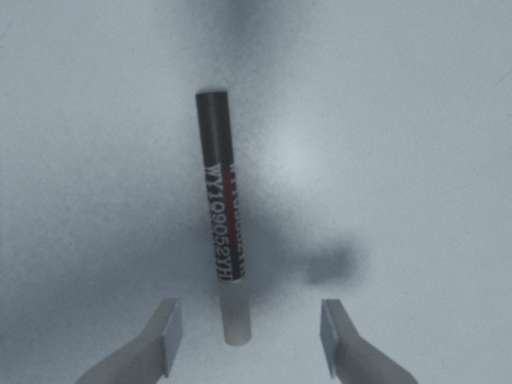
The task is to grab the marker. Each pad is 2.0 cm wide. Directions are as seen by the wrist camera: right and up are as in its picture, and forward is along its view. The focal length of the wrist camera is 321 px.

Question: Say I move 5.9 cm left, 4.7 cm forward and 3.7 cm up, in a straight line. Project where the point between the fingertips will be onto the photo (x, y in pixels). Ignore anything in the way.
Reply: [156, 228]

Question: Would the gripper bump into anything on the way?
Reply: Yes

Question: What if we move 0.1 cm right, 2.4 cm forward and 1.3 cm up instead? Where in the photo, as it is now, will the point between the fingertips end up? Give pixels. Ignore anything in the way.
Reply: [254, 274]

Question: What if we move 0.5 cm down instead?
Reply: [251, 326]

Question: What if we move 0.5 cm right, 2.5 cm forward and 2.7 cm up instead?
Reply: [261, 249]
